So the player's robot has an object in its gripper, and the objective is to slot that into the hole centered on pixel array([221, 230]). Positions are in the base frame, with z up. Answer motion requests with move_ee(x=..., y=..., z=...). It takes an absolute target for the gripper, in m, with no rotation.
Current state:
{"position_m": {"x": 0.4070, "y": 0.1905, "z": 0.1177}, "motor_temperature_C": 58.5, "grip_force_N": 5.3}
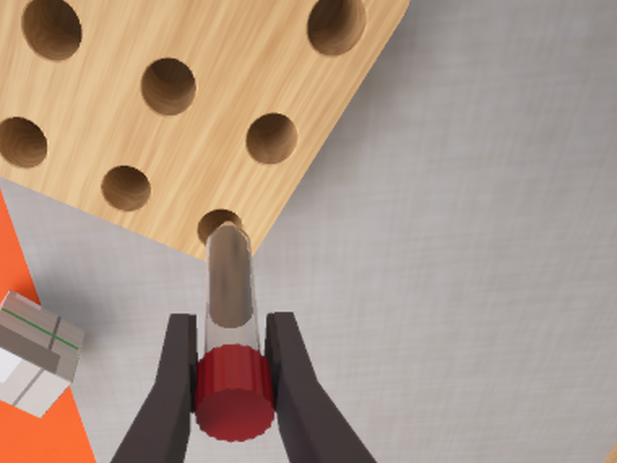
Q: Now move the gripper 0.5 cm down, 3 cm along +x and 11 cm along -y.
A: move_ee(x=0.4370, y=0.0805, z=0.1127)
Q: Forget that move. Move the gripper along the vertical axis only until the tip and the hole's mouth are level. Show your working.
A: Now at {"x": 0.4070, "y": 0.1905, "z": 0.1177}
Move by {"x": 0.0000, "y": 0.0000, "z": -0.0287}
x: 0.4070 + 0.0000 = 0.4070
y: 0.1905 + 0.0000 = 0.1905
z: 0.1177 - 0.0287 = 0.0890
Final answer: move_ee(x=0.4070, y=0.1905, z=0.0890)
